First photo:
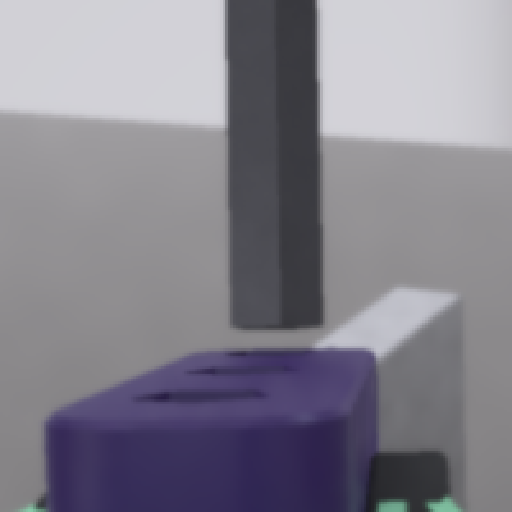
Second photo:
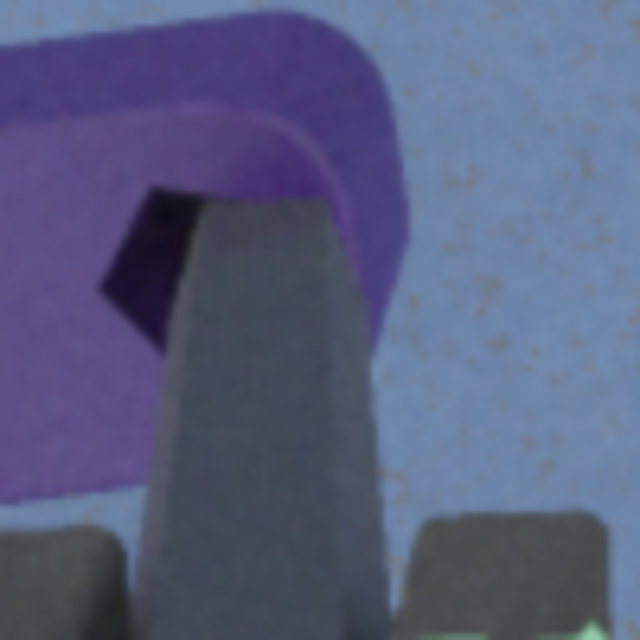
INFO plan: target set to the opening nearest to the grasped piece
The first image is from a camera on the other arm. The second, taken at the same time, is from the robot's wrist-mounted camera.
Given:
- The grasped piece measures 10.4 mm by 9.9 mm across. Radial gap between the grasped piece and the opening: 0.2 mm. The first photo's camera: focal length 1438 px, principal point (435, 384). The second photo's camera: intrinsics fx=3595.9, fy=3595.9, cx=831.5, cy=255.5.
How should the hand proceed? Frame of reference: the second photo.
Tilt the grasped piece's tail end 6° left, pivoting on its tip. Twist it 11° clockwise, as seen from its tail end. Shift the grasped piece 4.1 mm left. Then guide it straight in.
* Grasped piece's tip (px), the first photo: (276, 327)
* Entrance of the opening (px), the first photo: (271, 352)
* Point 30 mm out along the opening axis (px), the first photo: (263, 77)
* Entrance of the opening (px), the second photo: (199, 276)
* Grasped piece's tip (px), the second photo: (268, 280)
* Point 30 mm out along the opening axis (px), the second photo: (119, 422)
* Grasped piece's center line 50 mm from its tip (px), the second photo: (259, 543)
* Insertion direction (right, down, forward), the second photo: [-0.05, -0.22, 0.97]
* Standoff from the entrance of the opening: 2.6 mm
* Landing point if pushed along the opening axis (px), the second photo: (273, 270)
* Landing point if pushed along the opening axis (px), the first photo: (276, 350)
